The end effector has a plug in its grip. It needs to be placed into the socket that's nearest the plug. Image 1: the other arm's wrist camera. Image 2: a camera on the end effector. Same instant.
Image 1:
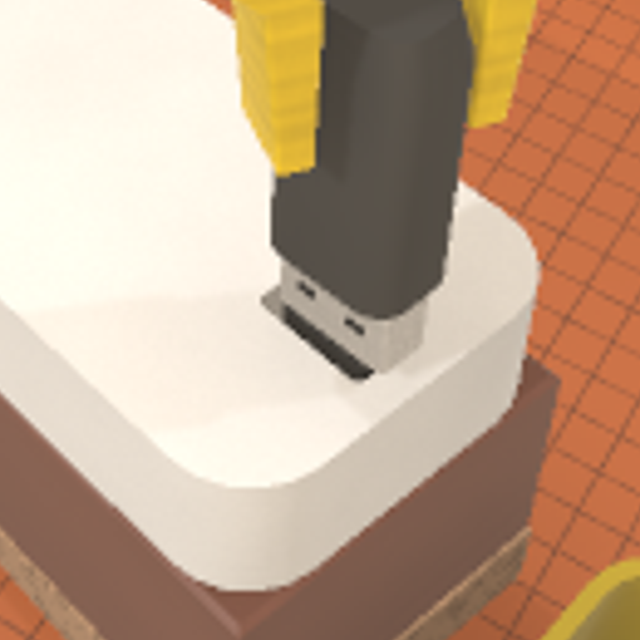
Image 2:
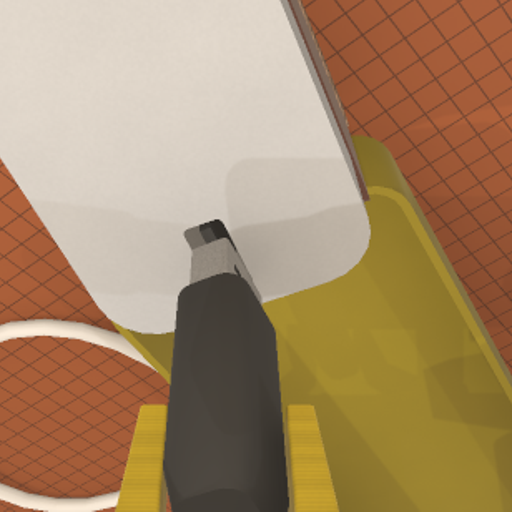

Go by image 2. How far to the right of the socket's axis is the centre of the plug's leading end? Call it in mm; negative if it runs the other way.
+1.6

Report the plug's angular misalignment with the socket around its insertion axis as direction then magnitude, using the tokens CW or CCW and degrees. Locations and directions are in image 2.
CCW 2

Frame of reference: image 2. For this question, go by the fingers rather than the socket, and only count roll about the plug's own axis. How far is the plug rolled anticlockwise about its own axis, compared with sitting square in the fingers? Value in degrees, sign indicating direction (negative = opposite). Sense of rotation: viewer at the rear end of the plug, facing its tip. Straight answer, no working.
+25

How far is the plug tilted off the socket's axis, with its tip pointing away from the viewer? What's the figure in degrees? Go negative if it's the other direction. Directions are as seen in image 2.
0

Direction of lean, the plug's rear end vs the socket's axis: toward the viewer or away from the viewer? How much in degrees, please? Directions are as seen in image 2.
0°

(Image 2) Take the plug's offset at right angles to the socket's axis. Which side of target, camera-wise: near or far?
Far.

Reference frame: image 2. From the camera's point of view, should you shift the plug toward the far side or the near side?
The near side
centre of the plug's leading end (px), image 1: [350, 320]
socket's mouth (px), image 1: [329, 324]
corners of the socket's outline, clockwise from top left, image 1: [255, 300], [303, 267], [406, 349], [358, 385]
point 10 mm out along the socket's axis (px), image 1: [334, 268]
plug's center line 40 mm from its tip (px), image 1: [373, 64]
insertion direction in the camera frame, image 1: [0.04, 0.73, 0.68]
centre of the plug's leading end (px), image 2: [227, 274]
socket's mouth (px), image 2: [218, 258]
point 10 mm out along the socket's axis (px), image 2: [218, 293]
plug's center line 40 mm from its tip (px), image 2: [227, 462]
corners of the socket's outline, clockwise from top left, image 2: [181, 231], [220, 217], [254, 283], [217, 296]
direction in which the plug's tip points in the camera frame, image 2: [0.00, -0.46, 0.89]
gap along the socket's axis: 2.4 mm
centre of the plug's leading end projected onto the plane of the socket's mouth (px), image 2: [227, 266]
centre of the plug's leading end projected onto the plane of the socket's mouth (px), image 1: [348, 333]
